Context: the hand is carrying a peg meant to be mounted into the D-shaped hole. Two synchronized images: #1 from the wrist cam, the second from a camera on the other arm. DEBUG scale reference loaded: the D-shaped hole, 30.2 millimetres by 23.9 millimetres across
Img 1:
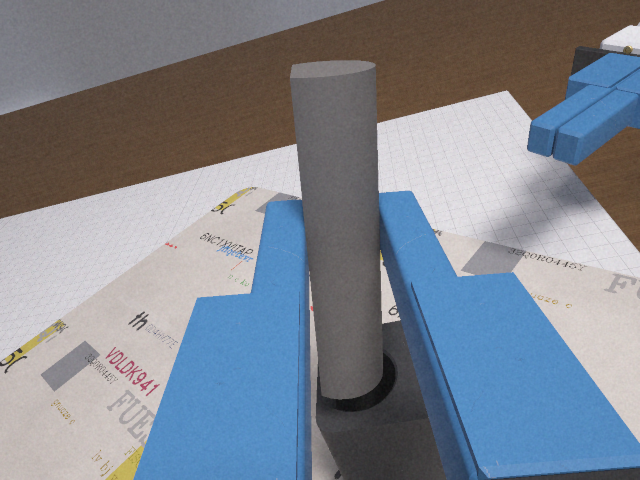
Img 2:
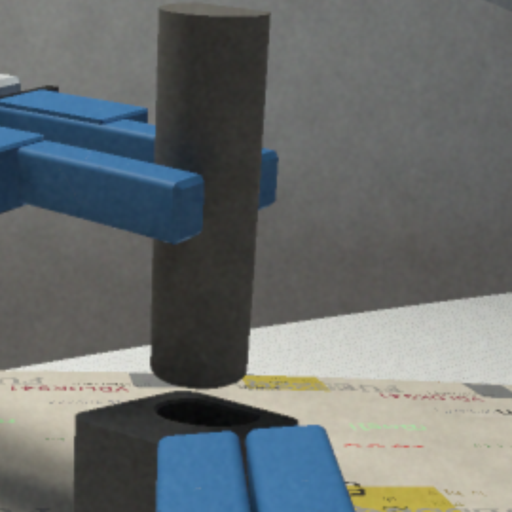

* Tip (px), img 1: (343, 369)
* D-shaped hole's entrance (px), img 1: (357, 375)
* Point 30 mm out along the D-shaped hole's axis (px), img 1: (337, 322)
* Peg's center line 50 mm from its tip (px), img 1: (334, 250)
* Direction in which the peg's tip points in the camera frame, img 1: [0.07, 0.89, 0.45]
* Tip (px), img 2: (198, 366)
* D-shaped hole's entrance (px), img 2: (207, 411)
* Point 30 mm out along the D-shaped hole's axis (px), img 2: (213, 312)
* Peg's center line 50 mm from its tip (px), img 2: (205, 207)
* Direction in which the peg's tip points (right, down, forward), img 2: [-0.04, 0.82, 0.57]
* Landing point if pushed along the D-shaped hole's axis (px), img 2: (196, 405)
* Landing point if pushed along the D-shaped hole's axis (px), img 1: (351, 390)
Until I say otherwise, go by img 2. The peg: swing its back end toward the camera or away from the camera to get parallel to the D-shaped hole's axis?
Away
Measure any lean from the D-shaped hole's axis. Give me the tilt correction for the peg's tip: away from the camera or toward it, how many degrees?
Toward the camera, 14°
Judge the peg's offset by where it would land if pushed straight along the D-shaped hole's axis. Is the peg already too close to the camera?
No
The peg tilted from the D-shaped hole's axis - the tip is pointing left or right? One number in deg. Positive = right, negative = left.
1
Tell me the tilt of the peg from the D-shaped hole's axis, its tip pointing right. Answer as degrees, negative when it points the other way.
1
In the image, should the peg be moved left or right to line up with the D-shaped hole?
Right
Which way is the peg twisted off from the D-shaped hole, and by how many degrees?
Counterclockwise, 5°
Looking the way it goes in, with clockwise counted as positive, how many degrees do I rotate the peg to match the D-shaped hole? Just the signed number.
+5
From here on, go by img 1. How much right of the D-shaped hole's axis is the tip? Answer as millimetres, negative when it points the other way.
-4.0
